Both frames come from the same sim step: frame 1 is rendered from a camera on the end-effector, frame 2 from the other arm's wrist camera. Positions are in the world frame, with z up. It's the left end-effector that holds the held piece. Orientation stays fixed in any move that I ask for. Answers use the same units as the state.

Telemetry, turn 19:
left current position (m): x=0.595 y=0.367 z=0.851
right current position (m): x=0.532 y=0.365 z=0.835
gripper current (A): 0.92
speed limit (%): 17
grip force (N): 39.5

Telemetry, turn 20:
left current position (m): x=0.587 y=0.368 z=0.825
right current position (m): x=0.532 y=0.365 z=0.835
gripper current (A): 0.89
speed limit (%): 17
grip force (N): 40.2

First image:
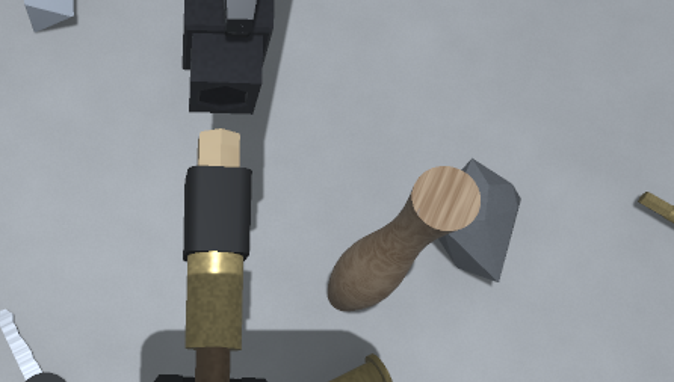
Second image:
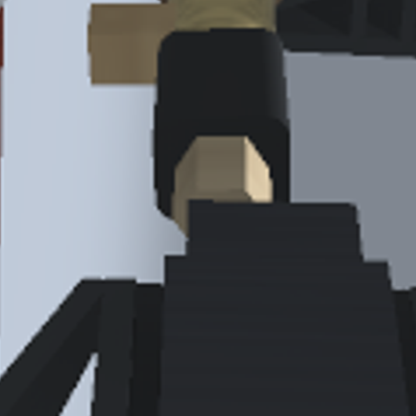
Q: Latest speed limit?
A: 17%
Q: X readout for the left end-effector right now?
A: 0.587
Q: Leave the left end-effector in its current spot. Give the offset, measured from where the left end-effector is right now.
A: x=0.000 y=0.000 z=0.000
